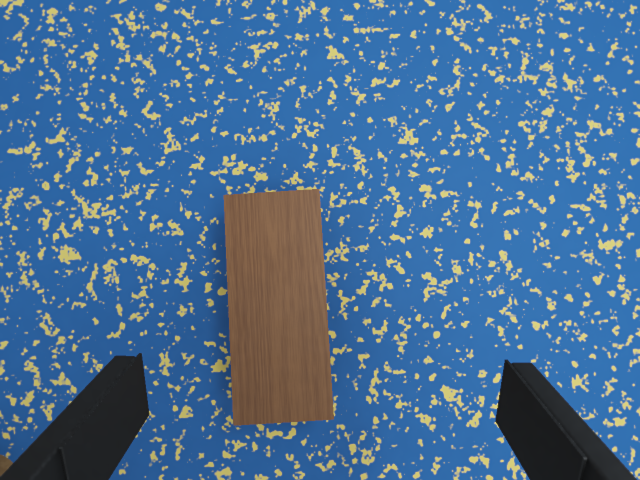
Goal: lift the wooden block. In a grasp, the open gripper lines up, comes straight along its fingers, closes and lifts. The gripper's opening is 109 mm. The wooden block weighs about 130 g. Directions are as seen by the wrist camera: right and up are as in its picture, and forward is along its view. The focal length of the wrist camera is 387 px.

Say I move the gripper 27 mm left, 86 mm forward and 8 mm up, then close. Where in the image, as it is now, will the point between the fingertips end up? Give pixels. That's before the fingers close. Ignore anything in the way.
(269, 310)

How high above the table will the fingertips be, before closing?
29 mm

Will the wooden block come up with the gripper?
Yes.

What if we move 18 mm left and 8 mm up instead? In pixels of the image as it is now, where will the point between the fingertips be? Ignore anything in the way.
(263, 363)

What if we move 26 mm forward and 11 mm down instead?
(321, 389)
